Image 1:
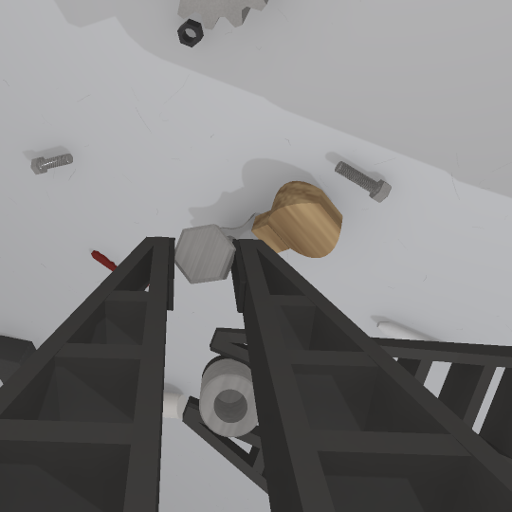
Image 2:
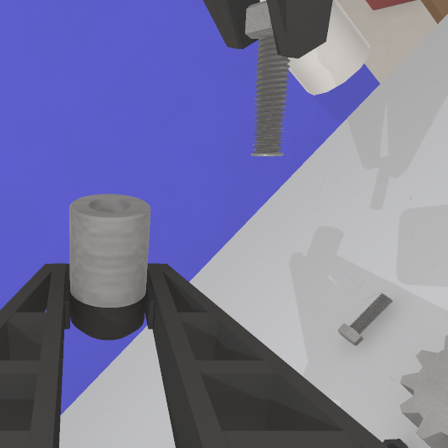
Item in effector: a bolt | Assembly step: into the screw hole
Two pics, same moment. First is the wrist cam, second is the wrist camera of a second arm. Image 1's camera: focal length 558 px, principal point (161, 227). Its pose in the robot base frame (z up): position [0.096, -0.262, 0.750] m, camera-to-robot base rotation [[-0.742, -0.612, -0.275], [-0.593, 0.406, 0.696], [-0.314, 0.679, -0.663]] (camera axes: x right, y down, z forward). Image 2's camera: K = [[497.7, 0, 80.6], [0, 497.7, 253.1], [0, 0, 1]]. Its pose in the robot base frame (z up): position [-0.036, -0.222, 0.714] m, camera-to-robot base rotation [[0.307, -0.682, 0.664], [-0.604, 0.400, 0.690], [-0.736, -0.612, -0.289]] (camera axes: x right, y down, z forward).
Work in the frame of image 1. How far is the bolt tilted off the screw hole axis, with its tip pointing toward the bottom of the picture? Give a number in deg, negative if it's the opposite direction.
3.1
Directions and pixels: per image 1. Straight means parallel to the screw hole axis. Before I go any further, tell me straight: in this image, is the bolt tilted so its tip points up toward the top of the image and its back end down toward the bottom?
No
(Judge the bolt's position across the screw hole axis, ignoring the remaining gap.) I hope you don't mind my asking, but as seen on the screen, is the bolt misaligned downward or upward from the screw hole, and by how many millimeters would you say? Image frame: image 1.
Upward, 33 mm
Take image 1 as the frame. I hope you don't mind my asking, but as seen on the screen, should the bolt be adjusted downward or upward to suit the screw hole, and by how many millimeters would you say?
Downward, 33 mm
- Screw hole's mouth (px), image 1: (230, 406)
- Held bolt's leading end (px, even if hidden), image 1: (227, 257)
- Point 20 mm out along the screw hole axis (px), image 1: (233, 438)
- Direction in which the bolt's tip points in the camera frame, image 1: [0.28, 0.07, 0.96]
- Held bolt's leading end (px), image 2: (266, 155)
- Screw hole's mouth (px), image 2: (109, 205)
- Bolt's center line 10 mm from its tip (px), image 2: (270, 100)
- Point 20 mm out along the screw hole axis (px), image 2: (112, 81)
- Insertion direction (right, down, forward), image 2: [0.00, 0.92, 0.40]
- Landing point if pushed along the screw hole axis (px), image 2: (262, 184)
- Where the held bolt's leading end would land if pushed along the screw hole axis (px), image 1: (226, 256)
